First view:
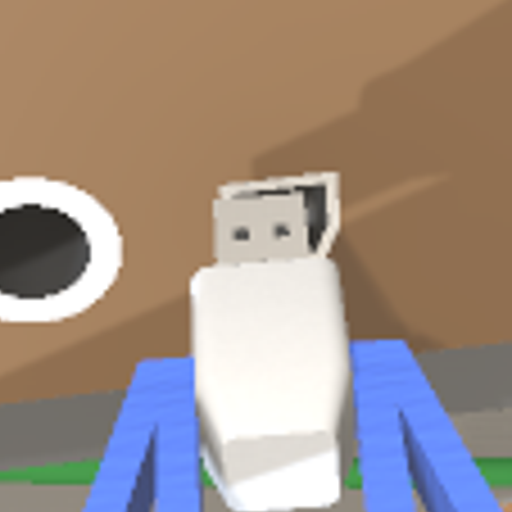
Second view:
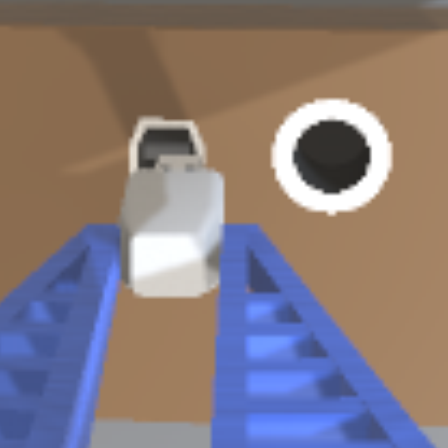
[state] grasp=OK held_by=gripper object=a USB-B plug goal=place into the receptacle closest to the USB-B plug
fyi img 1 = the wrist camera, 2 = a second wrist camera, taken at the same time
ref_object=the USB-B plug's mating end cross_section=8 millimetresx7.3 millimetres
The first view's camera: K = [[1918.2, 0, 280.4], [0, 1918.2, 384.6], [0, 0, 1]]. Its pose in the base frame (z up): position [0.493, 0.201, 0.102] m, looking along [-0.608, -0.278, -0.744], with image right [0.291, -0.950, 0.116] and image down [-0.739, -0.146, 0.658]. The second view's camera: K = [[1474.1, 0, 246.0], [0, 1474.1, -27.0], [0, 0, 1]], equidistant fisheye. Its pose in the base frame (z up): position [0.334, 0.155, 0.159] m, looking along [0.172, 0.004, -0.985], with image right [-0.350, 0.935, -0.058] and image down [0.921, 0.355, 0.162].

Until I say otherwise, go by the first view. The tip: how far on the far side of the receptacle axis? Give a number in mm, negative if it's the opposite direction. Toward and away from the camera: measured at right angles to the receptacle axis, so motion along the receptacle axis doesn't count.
-2.7
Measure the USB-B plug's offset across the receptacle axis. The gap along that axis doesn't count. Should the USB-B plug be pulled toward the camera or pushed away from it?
pushed
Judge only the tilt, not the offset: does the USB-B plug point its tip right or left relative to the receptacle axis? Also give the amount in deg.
Right, 3 degrees
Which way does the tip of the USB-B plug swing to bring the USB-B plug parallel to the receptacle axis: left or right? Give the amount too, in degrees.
Left, 3 degrees
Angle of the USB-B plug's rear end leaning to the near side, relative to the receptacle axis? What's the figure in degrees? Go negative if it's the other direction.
2
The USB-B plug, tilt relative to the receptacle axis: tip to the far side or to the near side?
Far side
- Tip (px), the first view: [260, 227]
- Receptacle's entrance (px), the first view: [281, 222]
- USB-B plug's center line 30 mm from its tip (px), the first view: [279, 452]
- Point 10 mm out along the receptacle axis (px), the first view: [295, 289]
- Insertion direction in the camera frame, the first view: [-0.12, -0.66, 0.74]
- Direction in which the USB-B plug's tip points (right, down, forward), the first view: [-0.06, -0.65, 0.76]
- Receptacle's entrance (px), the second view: [167, 153]
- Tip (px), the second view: [180, 179]
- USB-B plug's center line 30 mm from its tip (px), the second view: [169, 258]
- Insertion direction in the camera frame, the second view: [0.06, -0.16, 0.99]
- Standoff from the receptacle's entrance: 3.7 mm
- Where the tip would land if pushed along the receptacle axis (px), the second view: [182, 171]
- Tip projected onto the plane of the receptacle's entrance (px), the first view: [256, 203]
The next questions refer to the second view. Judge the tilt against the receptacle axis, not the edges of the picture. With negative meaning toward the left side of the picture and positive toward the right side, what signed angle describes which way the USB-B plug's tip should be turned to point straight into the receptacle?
+4°
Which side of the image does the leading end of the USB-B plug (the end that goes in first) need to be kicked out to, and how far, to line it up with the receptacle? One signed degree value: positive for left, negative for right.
-4°
